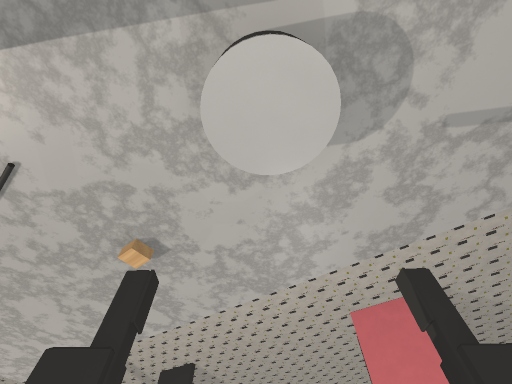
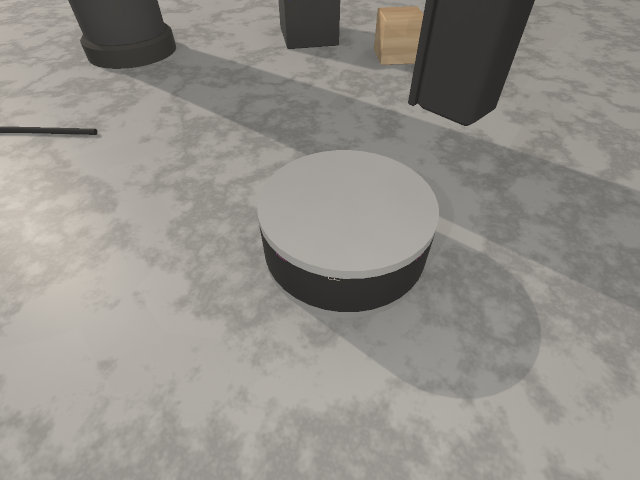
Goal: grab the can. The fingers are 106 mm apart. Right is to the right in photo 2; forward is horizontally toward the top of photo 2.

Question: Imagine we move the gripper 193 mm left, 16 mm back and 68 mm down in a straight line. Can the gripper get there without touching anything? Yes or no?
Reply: Yes
